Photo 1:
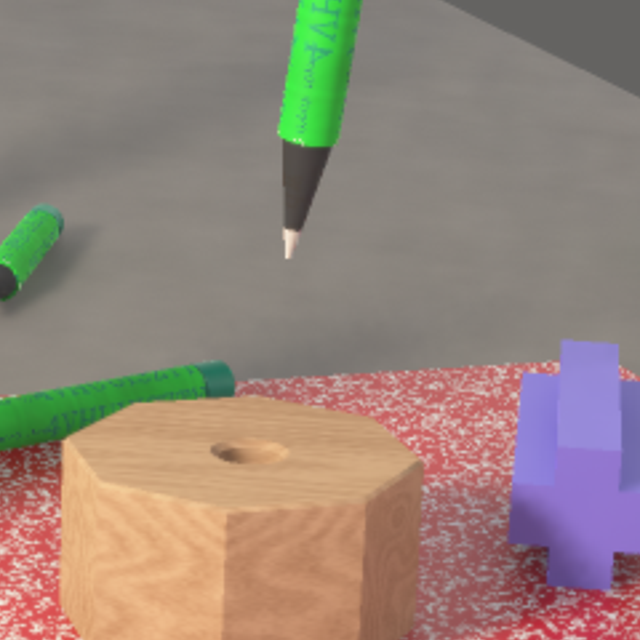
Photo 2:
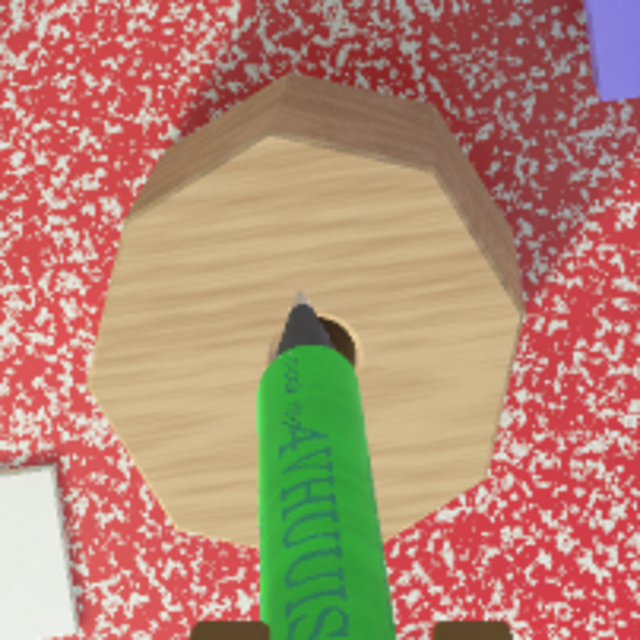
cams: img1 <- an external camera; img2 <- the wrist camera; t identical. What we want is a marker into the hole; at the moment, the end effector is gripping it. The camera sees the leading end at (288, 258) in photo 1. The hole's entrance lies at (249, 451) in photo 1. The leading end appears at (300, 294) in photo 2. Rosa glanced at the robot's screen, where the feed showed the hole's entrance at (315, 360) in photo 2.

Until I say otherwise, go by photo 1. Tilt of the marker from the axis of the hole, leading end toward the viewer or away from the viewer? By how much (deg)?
5° away
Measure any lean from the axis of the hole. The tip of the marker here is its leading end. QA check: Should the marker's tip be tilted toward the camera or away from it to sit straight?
The tip should be tilted 5° toward the camera.
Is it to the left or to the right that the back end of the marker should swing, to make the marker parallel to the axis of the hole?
Left
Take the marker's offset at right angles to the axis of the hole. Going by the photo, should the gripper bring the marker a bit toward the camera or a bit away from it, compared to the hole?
A bit toward the camera, 26 mm.
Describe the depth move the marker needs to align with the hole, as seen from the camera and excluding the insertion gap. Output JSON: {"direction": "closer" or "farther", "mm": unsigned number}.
{"direction": "closer", "mm": 26}
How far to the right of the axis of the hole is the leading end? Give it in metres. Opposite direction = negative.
+0.007
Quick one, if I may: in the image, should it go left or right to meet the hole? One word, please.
left
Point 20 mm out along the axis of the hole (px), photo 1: (253, 361)
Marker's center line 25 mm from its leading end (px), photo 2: (307, 383)
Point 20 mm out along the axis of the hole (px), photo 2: (305, 419)
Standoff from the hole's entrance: 0.036 m
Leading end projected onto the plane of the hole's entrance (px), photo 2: (319, 207)
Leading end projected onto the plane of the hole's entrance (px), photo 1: (281, 415)
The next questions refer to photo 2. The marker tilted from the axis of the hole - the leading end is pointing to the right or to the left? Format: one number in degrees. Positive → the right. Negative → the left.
-8
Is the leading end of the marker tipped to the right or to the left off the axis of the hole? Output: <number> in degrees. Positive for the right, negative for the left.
-8
